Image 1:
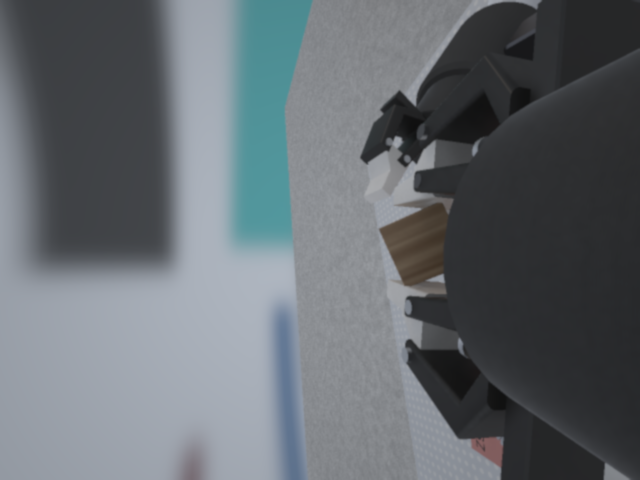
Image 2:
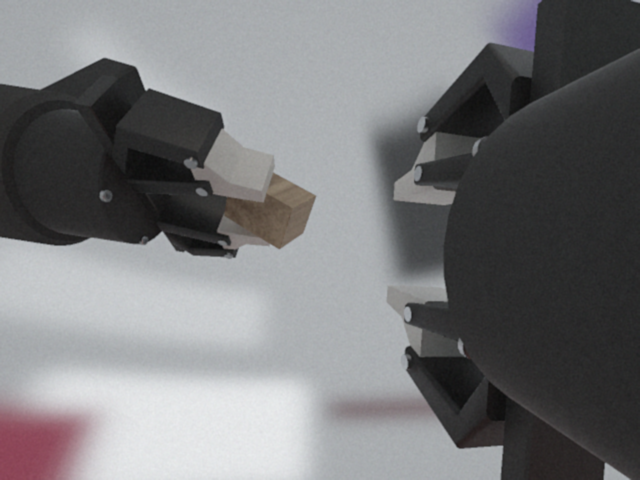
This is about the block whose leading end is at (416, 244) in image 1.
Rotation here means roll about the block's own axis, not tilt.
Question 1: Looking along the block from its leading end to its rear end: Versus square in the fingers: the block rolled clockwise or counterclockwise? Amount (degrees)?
clockwise, 28°
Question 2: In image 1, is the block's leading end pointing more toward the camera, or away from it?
away
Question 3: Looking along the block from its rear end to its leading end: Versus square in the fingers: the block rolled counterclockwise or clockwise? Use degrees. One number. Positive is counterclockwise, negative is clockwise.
+28
